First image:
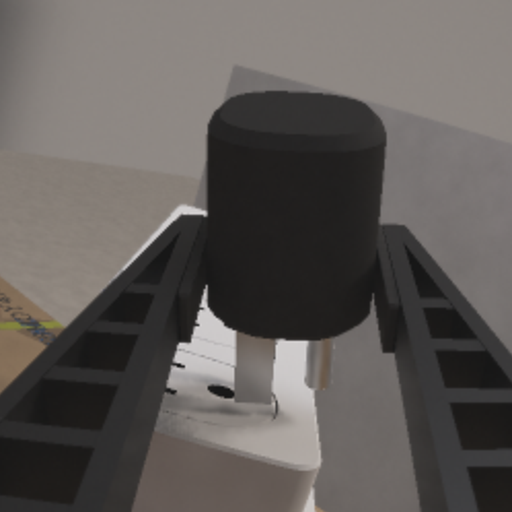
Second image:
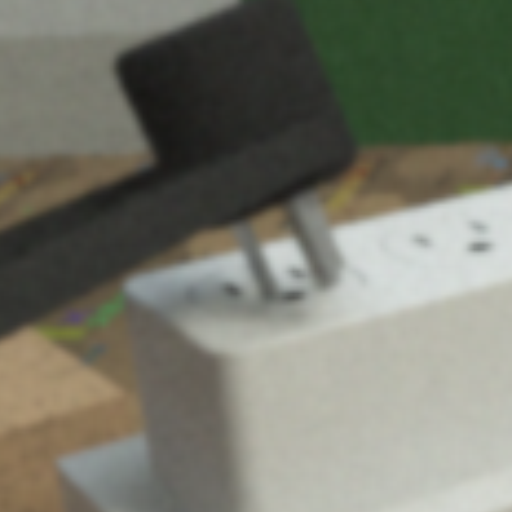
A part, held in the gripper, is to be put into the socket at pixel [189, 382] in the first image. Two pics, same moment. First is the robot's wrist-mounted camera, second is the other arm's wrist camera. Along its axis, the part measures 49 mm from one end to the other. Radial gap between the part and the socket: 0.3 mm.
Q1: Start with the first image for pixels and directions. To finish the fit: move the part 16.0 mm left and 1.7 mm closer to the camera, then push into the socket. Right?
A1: No. Swing the part's tail end 13° right and 14° farther from the camera, pivoting on its bottom. Then make that move, and slide it straight in.
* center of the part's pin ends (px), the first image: [284, 383]
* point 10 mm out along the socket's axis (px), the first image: [204, 330]
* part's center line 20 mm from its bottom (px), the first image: [289, 281]
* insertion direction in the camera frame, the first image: [-0.28, 0.95, 0.14]
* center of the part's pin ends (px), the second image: [318, 286]
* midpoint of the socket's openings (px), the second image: [276, 288]
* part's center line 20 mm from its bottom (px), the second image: [269, 179]
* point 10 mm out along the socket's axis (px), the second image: [270, 235]
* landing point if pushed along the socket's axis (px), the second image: [320, 310]
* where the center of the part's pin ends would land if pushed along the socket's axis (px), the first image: [277, 405]
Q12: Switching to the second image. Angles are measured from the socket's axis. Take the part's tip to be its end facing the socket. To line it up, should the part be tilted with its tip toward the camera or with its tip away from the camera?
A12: Tilt it 8° with its tip away from the camera.
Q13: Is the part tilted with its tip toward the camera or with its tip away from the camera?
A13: It's tilted 8° with its tip toward the camera.
